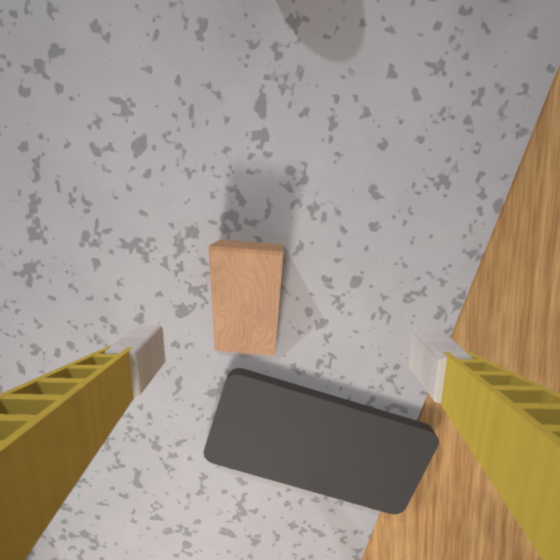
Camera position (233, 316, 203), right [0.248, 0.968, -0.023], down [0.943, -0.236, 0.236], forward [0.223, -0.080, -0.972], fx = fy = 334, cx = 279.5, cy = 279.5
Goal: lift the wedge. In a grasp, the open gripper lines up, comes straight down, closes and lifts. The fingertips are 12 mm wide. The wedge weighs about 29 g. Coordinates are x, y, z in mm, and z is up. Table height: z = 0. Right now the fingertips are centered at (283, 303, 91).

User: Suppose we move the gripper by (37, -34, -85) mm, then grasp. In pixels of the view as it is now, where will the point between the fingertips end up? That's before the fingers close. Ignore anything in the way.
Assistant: (250, 353)

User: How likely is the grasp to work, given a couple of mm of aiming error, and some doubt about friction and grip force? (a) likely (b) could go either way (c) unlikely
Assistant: c

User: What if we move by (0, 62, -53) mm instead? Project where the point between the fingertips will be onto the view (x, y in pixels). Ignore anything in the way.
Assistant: (407, 273)

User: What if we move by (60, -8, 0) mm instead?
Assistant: (304, 483)
